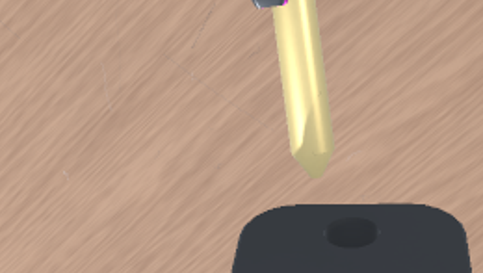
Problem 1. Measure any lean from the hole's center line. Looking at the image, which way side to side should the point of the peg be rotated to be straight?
Left
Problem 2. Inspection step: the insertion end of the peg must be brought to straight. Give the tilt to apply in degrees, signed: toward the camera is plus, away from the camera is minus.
-19°
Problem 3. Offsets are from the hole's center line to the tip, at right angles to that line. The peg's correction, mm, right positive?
5 mm
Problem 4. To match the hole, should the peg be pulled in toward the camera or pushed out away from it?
Pulled in
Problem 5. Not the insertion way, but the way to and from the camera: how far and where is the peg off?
15 mm too far from the camera
